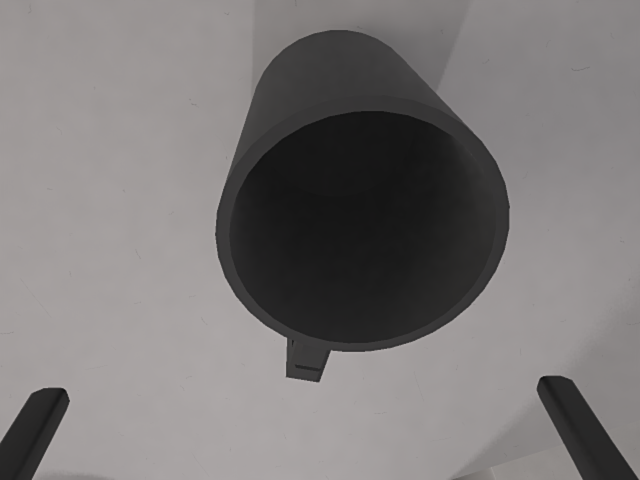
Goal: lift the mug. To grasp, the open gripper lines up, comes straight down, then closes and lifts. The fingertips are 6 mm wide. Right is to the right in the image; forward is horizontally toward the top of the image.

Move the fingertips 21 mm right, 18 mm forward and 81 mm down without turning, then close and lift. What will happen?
It's held firmly, and lifts cleanly.

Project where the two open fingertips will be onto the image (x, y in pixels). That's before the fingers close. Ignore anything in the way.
[221, 158] and [510, 155]

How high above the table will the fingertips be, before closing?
63 mm
